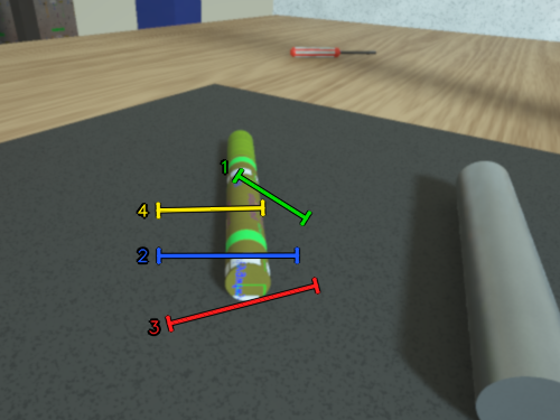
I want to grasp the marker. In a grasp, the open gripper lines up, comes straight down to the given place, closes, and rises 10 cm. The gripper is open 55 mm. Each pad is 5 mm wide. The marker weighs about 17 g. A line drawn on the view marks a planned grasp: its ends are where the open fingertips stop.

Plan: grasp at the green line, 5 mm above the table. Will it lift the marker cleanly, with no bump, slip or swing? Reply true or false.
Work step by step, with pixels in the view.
Open fingertips: (238, 175) and (305, 218)
Way in: a finger hits the marker at (241, 157).
Answer: false
